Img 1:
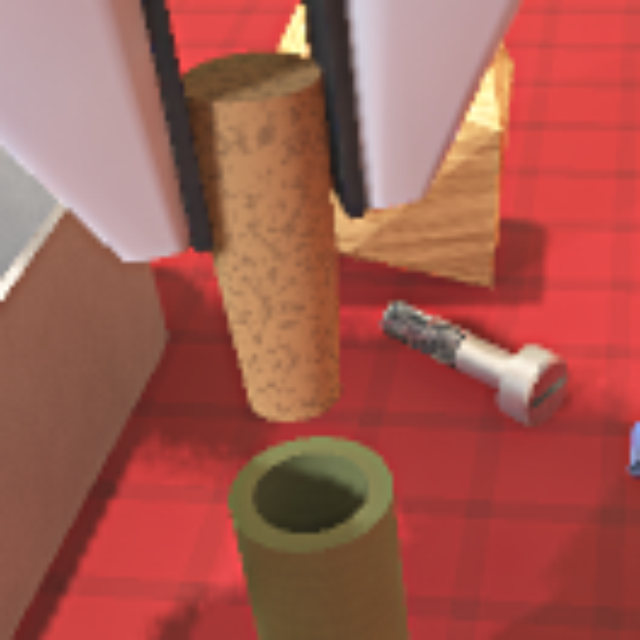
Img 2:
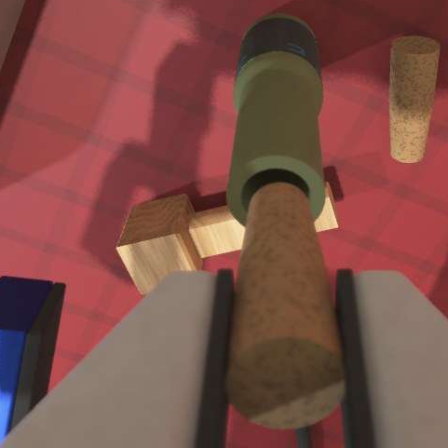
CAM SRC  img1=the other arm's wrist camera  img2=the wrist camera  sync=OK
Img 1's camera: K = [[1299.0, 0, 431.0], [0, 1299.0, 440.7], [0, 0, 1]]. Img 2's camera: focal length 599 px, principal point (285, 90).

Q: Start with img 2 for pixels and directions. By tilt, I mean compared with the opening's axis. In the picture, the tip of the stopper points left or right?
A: left
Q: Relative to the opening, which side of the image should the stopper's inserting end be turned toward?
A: Right
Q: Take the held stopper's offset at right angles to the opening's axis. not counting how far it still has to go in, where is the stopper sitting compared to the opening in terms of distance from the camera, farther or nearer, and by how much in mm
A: nearer, 5.1 mm
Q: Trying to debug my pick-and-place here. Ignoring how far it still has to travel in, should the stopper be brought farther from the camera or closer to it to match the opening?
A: Farther
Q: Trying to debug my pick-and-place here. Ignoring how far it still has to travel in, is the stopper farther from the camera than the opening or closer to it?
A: Closer
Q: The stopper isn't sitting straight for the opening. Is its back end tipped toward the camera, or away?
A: Toward
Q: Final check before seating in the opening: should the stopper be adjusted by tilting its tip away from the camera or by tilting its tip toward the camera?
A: It should be adjusted by tilting its tip 6° toward the camera.
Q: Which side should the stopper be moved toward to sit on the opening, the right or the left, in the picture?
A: left
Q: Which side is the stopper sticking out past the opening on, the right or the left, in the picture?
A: right
